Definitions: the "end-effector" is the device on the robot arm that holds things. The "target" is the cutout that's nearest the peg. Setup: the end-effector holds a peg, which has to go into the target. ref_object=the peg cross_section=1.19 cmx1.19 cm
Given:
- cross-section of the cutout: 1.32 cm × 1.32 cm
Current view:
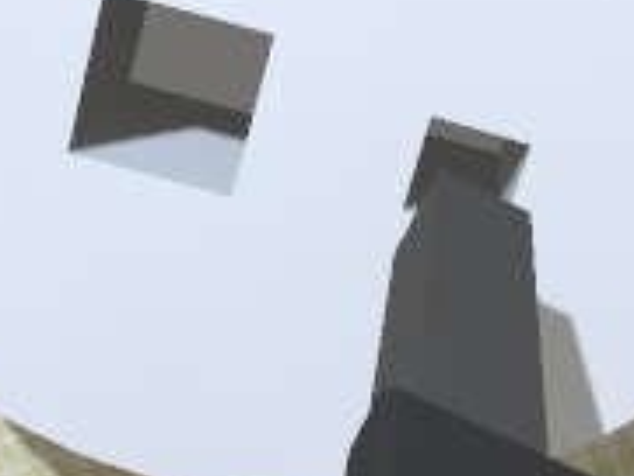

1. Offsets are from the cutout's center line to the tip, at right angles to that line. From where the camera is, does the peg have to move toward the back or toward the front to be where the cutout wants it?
front
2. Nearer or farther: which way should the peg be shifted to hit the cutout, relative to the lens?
Nearer
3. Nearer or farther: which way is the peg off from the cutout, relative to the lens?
Farther
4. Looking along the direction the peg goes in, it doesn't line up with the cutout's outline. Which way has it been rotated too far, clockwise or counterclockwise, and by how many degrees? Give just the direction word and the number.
clockwise 10
